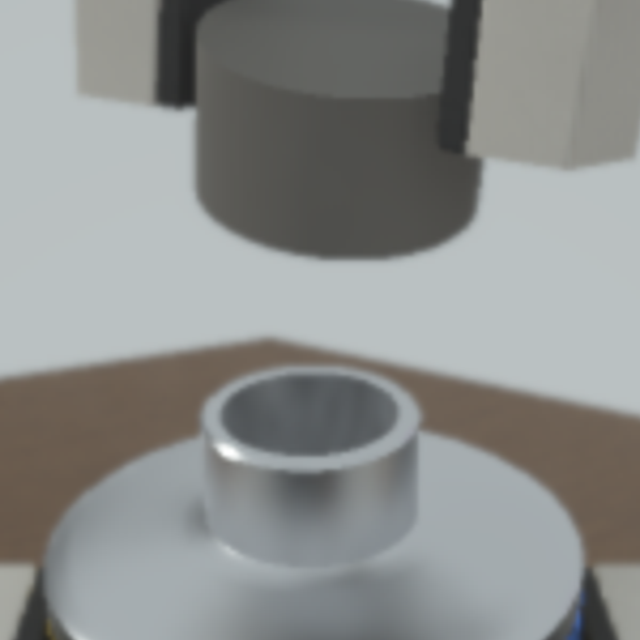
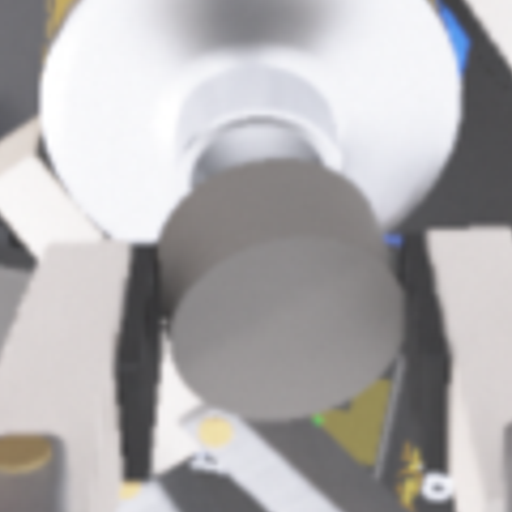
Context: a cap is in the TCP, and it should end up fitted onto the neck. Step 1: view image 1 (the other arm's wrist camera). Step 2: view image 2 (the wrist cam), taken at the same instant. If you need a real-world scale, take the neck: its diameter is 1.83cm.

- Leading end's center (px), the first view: (336, 196)
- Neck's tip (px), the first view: (309, 412)
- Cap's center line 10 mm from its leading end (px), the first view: (345, 70)
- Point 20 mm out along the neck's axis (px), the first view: (303, 176)
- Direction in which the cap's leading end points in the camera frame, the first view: [-0.06, 0.75, 0.66]
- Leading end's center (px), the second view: (267, 250)
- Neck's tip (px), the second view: (258, 184)
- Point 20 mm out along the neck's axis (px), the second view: (268, 303)
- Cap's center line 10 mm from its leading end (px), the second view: (284, 316)
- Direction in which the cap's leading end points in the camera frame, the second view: [-0.18, -0.66, 0.73]
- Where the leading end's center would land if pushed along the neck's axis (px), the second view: (258, 150)
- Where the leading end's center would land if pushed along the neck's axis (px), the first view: (339, 392)
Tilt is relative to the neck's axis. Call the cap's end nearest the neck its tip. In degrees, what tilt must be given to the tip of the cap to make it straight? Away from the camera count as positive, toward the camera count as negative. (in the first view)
-5°
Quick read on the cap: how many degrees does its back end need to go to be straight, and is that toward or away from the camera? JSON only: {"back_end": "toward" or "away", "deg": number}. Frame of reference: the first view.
{"back_end": "away", "deg": 5}
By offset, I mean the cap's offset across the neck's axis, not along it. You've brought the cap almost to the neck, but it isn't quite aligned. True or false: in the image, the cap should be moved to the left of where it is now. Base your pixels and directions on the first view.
True
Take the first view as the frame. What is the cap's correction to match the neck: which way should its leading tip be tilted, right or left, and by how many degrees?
Right, 5 degrees
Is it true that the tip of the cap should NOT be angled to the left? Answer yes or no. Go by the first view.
yes
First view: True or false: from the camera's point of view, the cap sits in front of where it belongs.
False
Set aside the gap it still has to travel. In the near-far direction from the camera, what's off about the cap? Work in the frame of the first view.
It's too far from the camera.
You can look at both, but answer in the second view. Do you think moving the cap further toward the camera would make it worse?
Yes
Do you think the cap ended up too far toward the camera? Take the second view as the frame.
Yes
